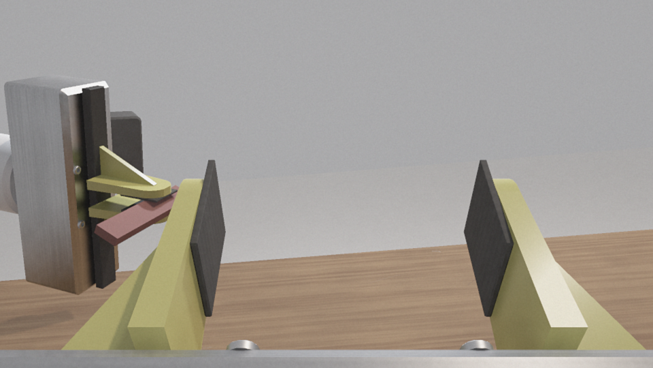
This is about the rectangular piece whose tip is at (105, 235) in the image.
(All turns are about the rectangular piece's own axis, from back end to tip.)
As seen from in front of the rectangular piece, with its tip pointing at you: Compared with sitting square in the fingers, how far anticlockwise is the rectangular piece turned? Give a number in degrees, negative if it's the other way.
-22
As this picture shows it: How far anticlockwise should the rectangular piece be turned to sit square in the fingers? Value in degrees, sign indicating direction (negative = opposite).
+22
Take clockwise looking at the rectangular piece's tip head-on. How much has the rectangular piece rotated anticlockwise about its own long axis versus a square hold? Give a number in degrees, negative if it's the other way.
-22
